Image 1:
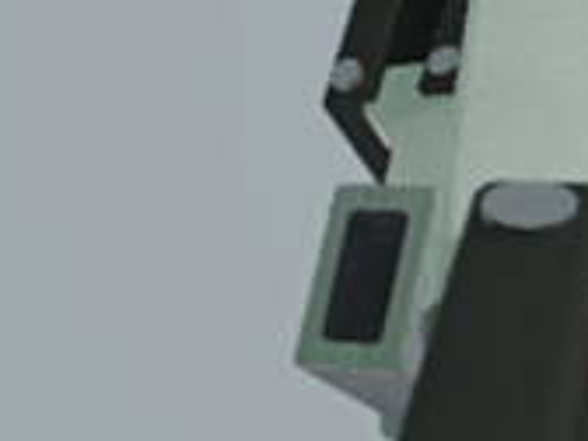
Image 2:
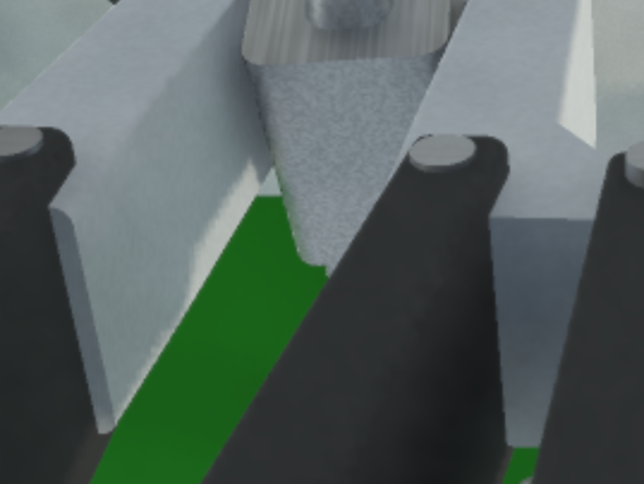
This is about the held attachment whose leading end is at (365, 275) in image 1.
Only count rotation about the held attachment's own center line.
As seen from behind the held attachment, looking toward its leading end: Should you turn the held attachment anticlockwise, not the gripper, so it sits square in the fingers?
no

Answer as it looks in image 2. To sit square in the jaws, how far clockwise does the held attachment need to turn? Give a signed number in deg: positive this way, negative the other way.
8

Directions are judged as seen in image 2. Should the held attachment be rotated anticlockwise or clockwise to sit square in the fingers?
clockwise

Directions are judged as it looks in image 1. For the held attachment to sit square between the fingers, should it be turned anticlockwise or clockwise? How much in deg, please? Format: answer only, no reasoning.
8 degrees anticlockwise
